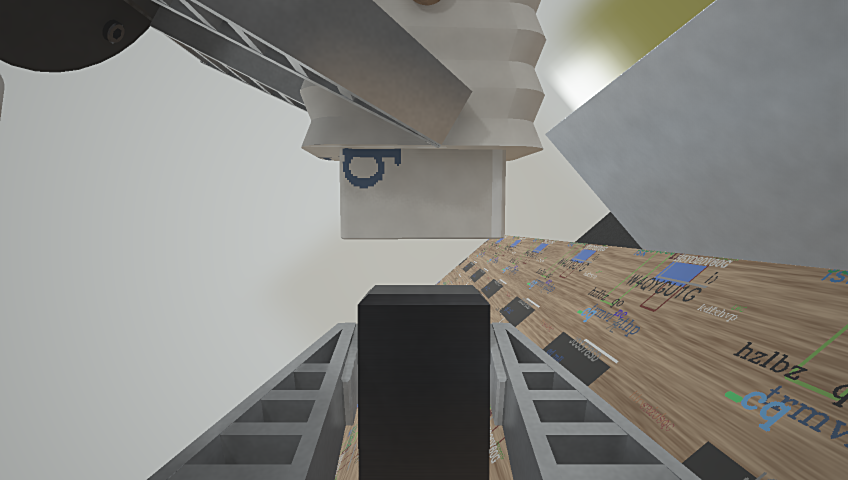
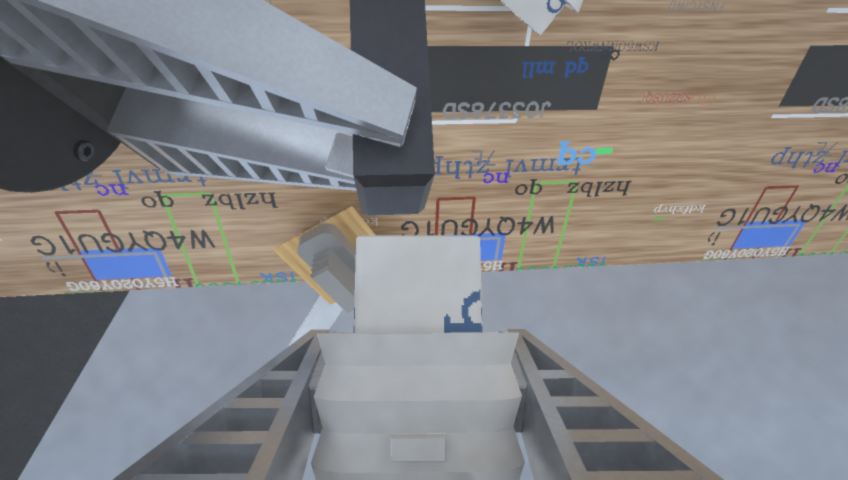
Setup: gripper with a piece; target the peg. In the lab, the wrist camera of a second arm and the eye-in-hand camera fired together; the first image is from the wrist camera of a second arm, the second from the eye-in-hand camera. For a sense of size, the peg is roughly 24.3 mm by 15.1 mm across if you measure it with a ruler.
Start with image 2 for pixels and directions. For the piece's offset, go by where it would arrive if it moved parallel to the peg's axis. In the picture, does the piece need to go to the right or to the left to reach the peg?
It needs to go to the left.
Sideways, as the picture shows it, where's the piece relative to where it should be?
Too far right
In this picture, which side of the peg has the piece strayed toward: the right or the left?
It has strayed toward the right.
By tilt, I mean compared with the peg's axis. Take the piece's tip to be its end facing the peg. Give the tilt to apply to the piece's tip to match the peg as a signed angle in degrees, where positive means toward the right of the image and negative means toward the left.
-3°
